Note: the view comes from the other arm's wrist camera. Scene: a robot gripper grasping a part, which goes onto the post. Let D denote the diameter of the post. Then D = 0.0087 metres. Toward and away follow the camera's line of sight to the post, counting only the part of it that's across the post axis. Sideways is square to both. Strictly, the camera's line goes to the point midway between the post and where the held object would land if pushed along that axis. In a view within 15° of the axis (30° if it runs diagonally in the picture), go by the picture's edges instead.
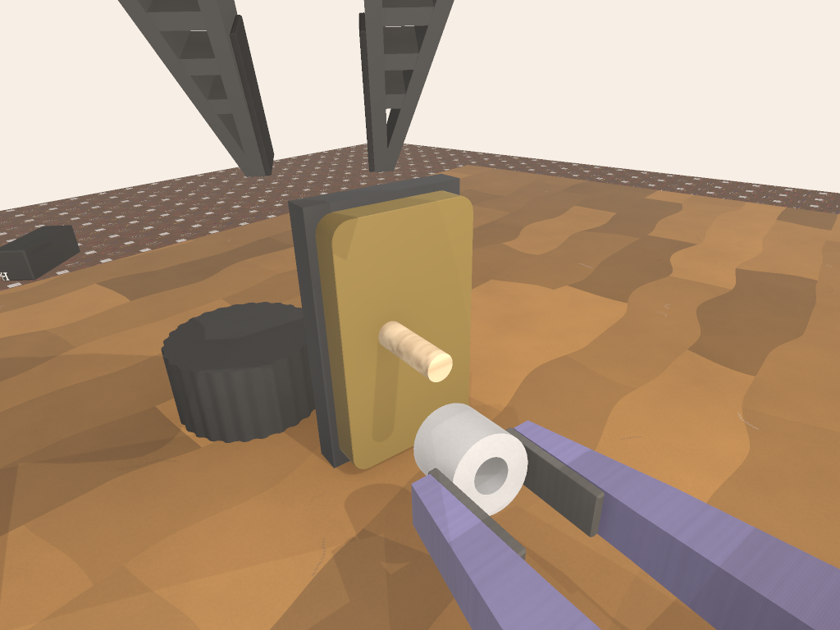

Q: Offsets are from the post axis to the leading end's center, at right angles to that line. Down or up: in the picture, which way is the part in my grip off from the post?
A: down
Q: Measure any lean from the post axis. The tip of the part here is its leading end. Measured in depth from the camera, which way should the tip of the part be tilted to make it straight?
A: Toward the camera
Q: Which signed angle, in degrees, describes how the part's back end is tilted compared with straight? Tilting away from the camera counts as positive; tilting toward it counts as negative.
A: -13°
